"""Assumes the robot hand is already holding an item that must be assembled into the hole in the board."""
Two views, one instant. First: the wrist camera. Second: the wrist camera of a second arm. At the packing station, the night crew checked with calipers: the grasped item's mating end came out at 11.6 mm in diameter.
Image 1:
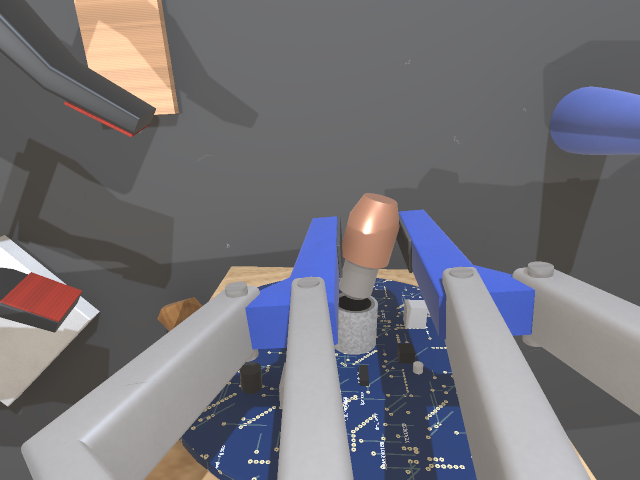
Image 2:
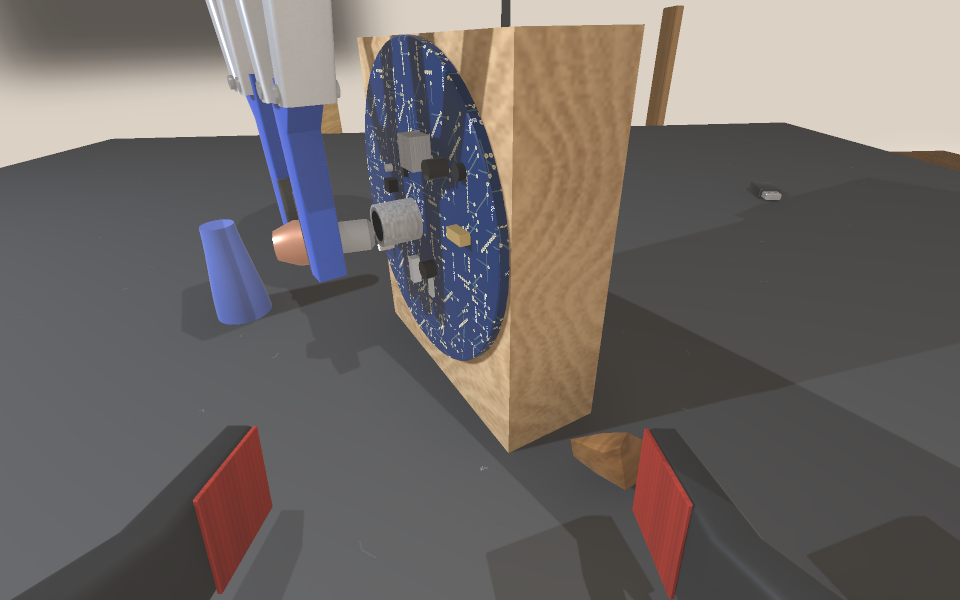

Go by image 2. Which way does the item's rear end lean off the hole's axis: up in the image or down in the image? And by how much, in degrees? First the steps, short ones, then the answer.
Leading end at (373, 233)
30 mm back along its center line: (289, 244)
If it were straight, that would be at (290, 251)
The difference has a component of 7.3 px up in the image
At about 2.89 px/mm, that's 7.3 / 2.89 = 2.5 mm
Its rear end leans asin(2.5 / 30) = 5° that way, so its leading end points down in the image
=> 5° up
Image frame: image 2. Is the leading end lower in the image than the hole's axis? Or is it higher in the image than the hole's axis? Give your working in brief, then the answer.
Leading end at (373, 233), hole at (377, 226)
Gap along the axis ≈ 2.0 mm
Pushed straight in, it lands at (378, 232)
Its miss has a component of 6.5 px down in the image
Scale that way ≈ 2.71 px/mm
Offset = 6.5 / 2.71 = 2.4 mm
=> lower
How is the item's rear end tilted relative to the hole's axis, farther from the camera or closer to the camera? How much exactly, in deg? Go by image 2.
12° farther
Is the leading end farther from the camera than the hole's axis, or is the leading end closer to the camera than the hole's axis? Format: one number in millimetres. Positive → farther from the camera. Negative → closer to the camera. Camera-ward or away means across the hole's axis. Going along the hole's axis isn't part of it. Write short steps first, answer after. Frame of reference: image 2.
Image 2: leading end at (373, 233), hole at (377, 226)
Image 1: leading end at (353, 293), hole at (353, 302)
Let g be the gap along the axis, d the offset away from image 2's camera, and s the offset downward in image 2
s ≈ 2.4 mm
In image 2 it looks 2.1 mm out along the axis: 0.97 g + 0.26 d = 2.1
In image 1 it looks -0.2 mm across the axis (right is positive): 0.92 d - 0.39 s = -0.2
Solving: g = 2.0 mm, d = 0.8 mm
=> +0.8
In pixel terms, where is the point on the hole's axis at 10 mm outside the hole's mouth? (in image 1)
(354, 275)
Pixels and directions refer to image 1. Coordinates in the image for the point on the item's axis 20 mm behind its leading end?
(368, 240)
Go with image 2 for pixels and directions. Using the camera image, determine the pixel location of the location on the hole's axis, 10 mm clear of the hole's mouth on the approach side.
(351, 231)
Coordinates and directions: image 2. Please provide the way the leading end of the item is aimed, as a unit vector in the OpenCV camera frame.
[0.96, -0.16, 0.24]
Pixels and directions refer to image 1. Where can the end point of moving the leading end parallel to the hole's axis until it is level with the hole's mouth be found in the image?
(353, 299)
